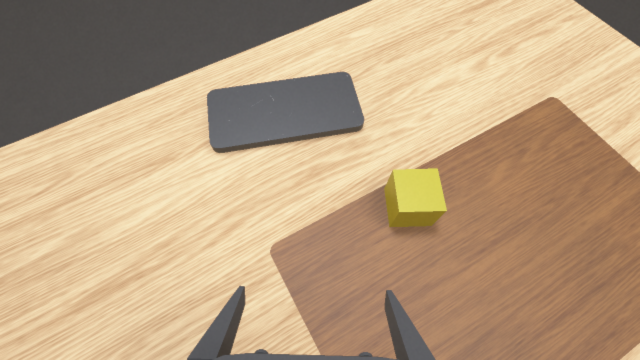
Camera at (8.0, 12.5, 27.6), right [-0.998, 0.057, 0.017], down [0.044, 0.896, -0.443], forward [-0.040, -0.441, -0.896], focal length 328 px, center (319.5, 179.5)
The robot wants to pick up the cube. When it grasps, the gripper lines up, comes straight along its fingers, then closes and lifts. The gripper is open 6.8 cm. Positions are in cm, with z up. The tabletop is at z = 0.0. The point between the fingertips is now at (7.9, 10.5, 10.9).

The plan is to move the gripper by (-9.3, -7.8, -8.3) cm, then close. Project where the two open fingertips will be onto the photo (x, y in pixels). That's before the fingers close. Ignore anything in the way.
(380, 201) and (462, 203)

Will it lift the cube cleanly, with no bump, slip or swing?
Yes.
